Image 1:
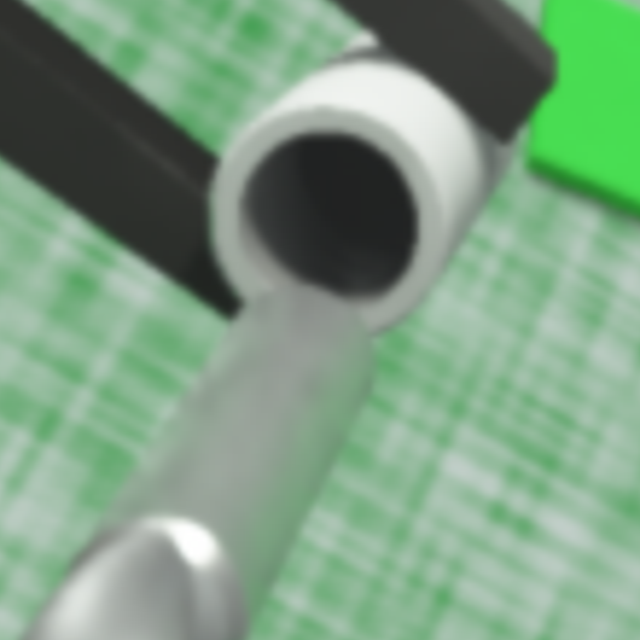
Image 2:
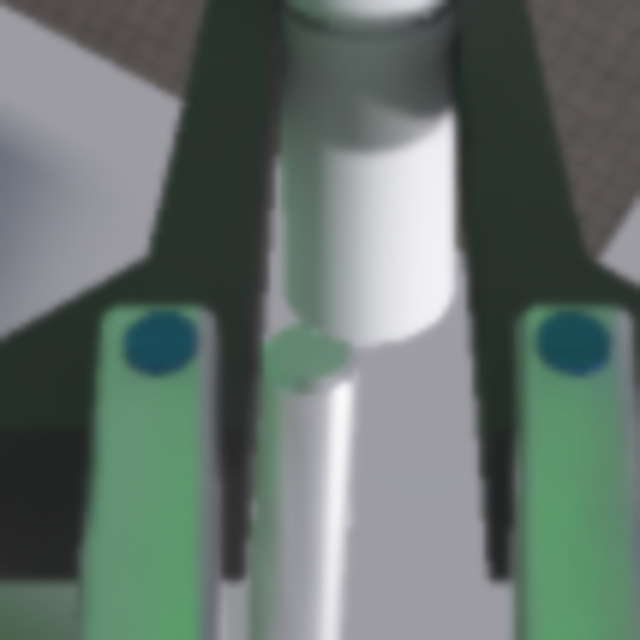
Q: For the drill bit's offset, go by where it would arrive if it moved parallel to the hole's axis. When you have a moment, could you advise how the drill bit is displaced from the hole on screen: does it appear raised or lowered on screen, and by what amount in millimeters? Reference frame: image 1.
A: Lowered, 6.2 mm

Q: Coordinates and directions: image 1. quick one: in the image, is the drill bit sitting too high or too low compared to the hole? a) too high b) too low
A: b

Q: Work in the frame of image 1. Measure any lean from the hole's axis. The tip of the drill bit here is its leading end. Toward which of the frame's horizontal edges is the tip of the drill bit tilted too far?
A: Toward the top edge

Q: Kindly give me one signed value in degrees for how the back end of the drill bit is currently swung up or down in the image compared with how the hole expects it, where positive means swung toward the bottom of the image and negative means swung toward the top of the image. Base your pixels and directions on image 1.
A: +4°

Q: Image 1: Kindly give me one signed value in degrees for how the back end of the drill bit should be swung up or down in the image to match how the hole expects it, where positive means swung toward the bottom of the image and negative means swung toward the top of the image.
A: -4°
